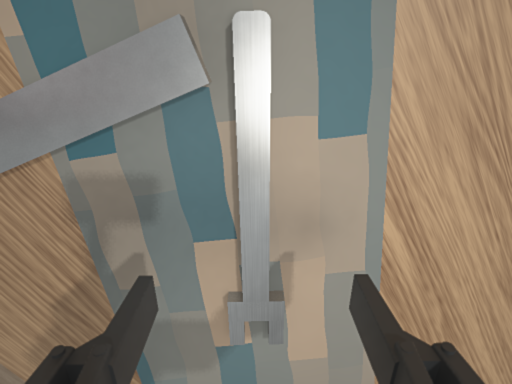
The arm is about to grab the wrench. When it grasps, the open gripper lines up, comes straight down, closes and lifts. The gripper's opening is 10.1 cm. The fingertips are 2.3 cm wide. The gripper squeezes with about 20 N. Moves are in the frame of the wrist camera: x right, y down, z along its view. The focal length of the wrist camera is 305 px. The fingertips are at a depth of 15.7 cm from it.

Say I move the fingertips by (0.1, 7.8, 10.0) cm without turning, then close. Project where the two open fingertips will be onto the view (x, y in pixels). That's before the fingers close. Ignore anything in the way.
(196, 346) and (316, 345)

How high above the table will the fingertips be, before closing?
0.8 cm

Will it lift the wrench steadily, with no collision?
No

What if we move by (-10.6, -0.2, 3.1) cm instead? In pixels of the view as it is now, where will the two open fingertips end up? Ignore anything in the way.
(1, 273) and (165, 272)

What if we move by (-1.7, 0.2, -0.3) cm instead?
(119, 299) and (318, 298)

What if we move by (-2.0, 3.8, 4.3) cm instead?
(146, 329) and (300, 328)

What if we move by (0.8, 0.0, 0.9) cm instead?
(175, 288) and (360, 286)
